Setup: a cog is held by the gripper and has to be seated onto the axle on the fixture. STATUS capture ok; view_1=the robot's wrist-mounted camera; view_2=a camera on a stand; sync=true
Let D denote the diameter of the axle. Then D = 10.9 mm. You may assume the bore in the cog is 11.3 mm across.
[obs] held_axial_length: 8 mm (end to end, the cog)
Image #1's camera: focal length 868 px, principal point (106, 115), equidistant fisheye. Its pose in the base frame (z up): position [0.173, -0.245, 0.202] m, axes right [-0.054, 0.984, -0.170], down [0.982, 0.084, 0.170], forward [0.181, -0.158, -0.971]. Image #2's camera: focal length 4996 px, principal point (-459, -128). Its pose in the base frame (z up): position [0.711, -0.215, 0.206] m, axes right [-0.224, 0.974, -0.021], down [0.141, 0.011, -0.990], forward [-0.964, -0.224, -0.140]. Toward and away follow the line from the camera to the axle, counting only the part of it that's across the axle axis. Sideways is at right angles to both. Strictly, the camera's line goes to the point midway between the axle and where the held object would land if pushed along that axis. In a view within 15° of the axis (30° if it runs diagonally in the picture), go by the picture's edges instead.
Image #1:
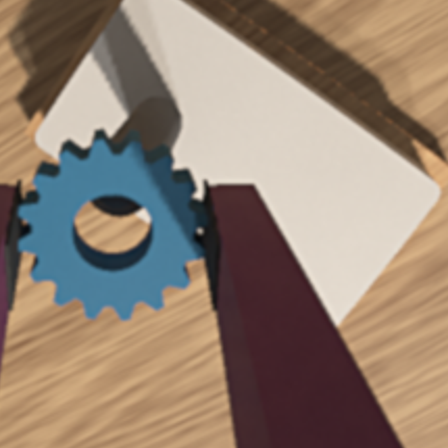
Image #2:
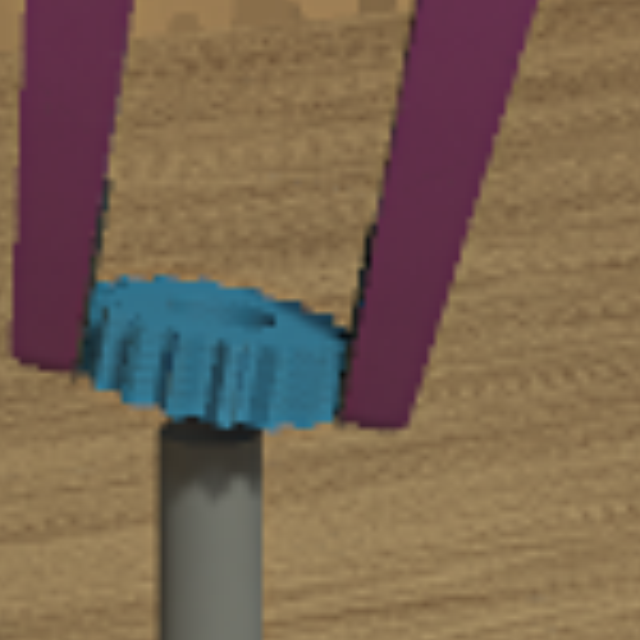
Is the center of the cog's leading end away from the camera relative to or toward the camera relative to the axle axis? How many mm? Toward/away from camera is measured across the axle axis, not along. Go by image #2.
Toward, 3.7 mm
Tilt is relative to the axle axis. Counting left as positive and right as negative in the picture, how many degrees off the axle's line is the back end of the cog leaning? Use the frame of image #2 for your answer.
-9°
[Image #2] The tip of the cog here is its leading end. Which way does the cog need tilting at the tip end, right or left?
Right
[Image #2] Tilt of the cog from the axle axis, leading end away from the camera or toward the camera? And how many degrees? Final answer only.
Away, 1°
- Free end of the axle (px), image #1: (116, 186)
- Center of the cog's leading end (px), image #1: (112, 216)
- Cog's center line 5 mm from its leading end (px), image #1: (112, 226)
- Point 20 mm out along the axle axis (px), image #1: (91, 225)
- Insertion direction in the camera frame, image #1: [0.17, -0.17, 0.97]
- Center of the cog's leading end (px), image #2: (207, 390)
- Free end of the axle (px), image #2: (209, 413)
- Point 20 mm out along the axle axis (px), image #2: (208, 223)
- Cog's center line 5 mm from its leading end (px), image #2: (215, 343)
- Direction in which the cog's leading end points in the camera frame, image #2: [-0.14, 0.98, 0.17]
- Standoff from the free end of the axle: 3.3 mm
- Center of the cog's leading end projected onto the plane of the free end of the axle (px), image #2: (208, 422)
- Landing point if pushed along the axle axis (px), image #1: (116, 210)
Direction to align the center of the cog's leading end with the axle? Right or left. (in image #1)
Left
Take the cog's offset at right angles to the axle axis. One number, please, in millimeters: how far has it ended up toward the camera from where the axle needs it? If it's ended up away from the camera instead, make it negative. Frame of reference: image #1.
-3.2 mm
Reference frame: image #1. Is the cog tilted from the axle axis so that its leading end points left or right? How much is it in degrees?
Left, 8°
